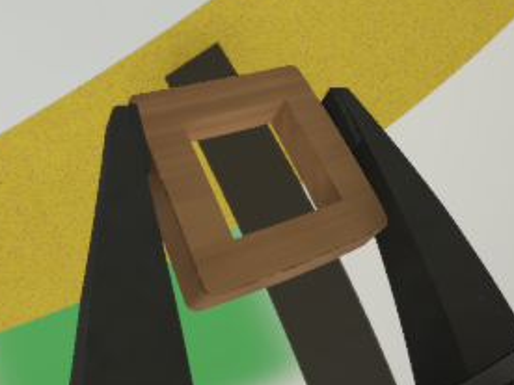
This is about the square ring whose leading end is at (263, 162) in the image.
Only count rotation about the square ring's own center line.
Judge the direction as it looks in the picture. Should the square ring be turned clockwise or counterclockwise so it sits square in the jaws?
clockwise
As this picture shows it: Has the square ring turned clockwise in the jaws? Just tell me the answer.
no
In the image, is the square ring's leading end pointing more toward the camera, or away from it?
toward
